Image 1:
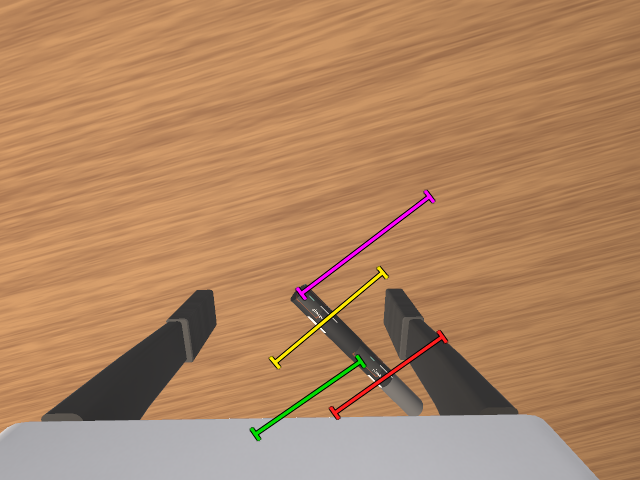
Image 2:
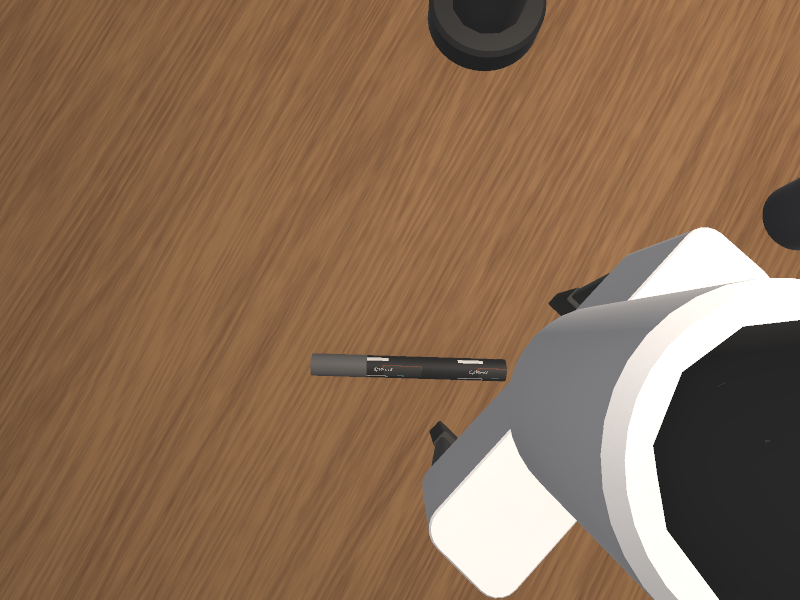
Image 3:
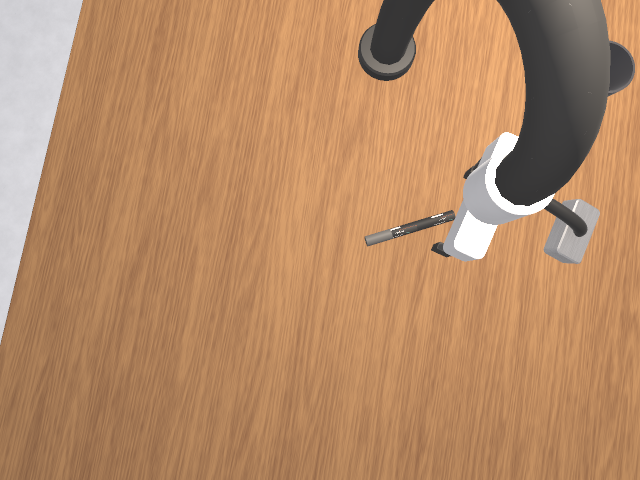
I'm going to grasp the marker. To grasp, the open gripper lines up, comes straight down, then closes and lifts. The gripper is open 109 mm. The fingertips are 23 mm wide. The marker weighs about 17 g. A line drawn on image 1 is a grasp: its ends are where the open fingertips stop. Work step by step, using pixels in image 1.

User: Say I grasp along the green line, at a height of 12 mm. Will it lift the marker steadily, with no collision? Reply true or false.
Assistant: Open fingertips: (255, 434) and (360, 361)
Way in: a finger hits the marker at (353, 352).
Answer: false
